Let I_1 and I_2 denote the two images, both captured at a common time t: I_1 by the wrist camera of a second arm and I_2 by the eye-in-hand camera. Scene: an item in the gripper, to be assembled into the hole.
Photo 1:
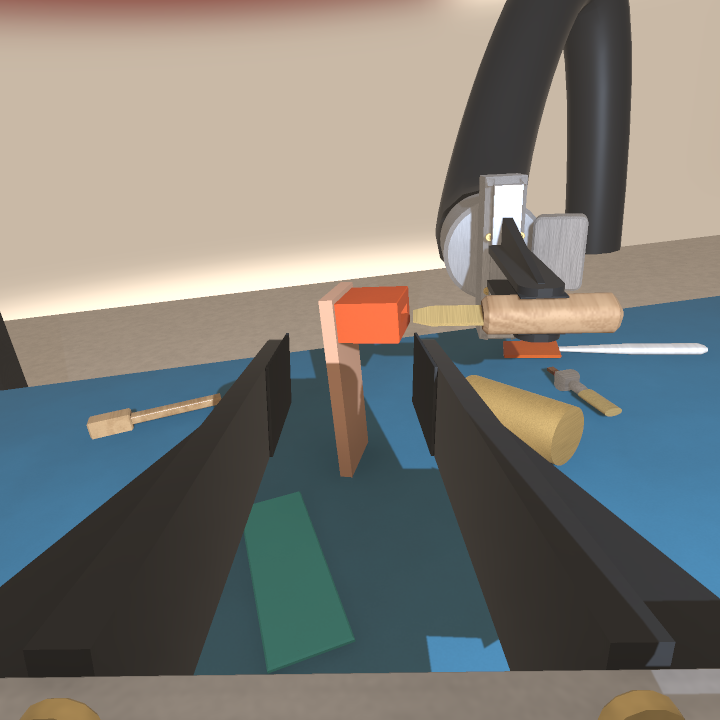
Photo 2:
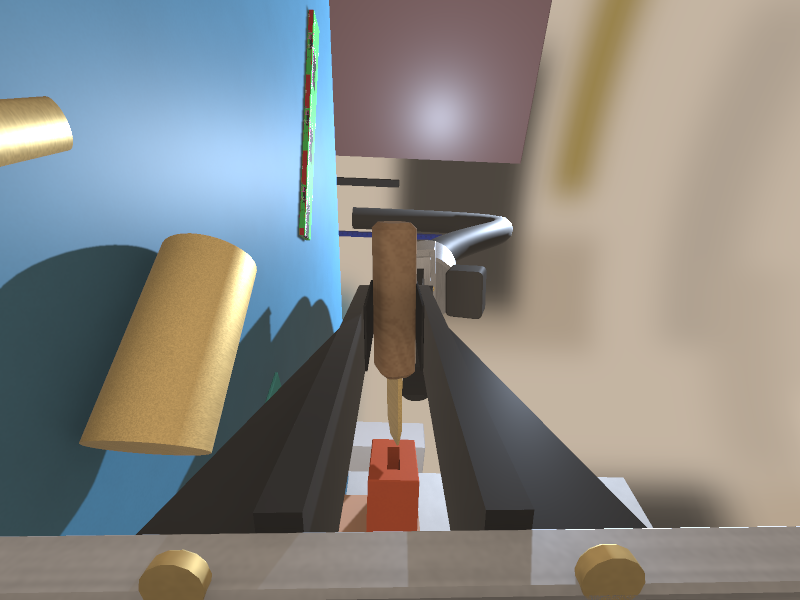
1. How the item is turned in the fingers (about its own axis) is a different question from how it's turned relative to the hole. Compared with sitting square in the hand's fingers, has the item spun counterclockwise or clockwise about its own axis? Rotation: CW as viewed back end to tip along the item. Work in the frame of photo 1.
Counterclockwise

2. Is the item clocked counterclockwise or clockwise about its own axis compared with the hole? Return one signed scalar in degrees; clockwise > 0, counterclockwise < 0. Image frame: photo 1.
-19

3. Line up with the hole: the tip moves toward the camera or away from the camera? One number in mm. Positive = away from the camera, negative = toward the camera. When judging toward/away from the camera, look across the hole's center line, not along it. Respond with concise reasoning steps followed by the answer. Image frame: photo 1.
Photo 1: tip at [413, 316], hole at [404, 313]
Photo 2: tip at [394, 439], hole at [393, 457]
Let g be the gap along the axis, d the offset away from photo 1's camera, and s the offset downward in photo 1
s ≈ 1.3 mm
In photo 1 it looks 3.9 mm out along the axis: 0.98 g + 0.18 d = 3.9
In photo 2 it looks 6.9 mm out along the axis: 0.86 g - 0.49 d + 0.14 s = 6.9
Solving: g = 4.9 mm, d = -5.1 mm
Answer: +5.1

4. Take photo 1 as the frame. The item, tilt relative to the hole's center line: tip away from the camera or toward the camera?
Toward

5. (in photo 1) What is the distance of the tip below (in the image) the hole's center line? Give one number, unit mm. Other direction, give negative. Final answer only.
+1.3
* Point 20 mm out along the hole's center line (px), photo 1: [448, 312]
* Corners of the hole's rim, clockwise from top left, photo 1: [406, 303], [407, 313], [401, 323], [400, 313]
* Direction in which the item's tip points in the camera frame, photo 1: [-0.99, 0.01, 0.12]
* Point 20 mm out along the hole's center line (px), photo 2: [395, 408]
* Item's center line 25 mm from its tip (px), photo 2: [394, 383]
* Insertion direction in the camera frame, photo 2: [-0.04, 0.99, 0.12]
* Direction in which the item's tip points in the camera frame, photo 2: [0.00, 0.97, 0.26]
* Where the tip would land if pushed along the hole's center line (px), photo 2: [394, 450]
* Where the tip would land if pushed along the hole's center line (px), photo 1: [402, 316]

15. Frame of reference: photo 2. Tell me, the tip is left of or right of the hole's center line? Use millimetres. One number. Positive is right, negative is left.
+0.1

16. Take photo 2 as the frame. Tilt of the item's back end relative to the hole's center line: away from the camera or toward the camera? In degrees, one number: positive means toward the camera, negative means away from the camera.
+8

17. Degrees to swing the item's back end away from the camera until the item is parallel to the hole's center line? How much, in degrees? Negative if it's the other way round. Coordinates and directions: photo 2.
+8
